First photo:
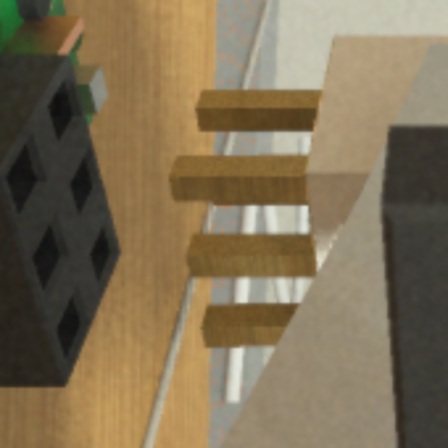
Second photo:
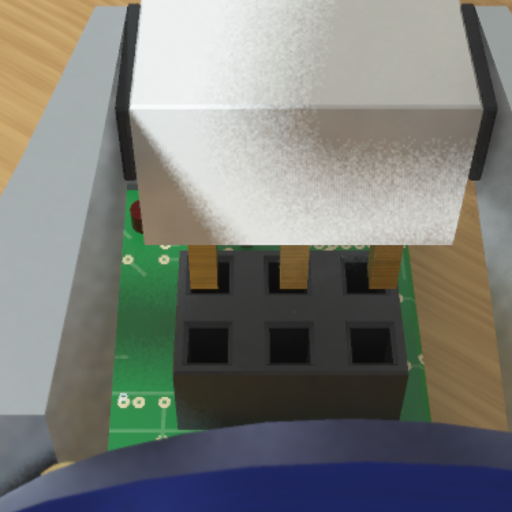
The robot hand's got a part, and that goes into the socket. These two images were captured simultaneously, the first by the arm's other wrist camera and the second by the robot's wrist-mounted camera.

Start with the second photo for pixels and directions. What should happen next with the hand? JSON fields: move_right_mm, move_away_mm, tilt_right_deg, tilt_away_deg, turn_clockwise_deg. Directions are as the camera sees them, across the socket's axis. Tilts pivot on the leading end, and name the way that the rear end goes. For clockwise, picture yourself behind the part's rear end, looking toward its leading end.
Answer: {"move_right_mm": 0.0, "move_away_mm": 0.0, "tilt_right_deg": 0, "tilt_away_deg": 0, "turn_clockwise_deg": 0}

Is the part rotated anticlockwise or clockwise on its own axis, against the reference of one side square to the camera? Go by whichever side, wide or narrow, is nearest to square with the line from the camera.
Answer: Anticlockwise
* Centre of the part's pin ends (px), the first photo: (203, 219)
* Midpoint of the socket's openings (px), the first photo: (69, 219)
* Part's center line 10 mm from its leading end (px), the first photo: (285, 218)
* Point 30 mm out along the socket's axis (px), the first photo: (315, 218)
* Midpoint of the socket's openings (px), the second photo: (288, 307)
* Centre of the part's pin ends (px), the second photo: (291, 241)
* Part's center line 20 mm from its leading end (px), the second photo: (296, 145)
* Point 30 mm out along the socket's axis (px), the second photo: (294, 178)
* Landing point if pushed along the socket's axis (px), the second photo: (288, 307)
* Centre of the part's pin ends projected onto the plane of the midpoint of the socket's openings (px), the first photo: (69, 219)
